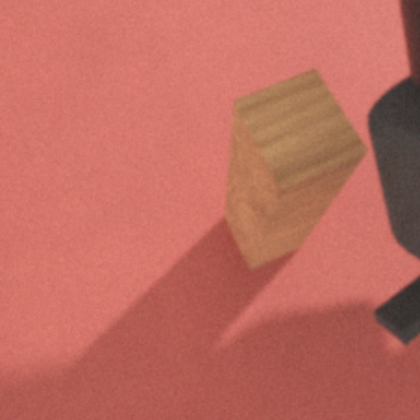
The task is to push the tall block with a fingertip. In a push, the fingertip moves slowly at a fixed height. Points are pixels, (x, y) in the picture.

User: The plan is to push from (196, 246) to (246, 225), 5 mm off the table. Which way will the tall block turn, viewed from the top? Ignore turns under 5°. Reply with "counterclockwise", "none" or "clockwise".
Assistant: clockwise
